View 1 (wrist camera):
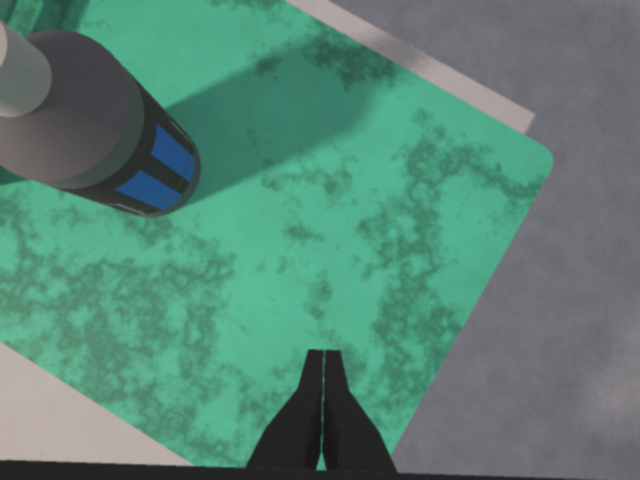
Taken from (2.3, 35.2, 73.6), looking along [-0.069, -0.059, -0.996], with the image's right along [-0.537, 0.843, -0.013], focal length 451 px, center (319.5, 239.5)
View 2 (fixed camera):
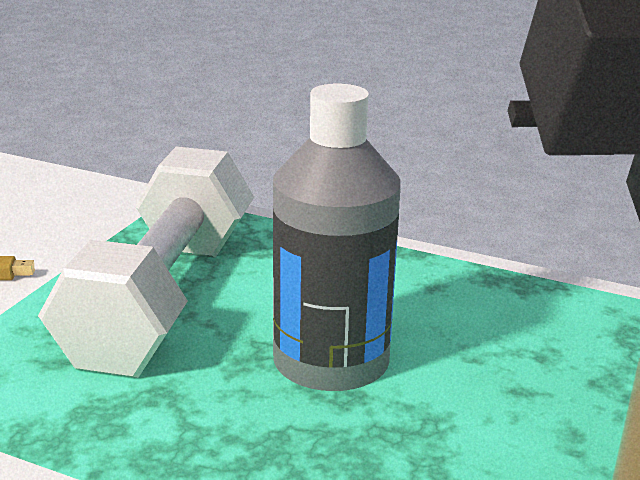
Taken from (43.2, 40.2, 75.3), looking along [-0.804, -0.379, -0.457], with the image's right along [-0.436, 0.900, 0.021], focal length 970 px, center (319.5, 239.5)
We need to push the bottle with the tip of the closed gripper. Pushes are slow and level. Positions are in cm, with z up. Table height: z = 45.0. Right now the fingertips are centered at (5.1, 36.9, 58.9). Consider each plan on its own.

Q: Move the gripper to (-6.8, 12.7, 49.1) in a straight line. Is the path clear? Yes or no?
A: No

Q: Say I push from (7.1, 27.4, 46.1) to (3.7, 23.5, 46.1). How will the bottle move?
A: It slides along, and stays upright.
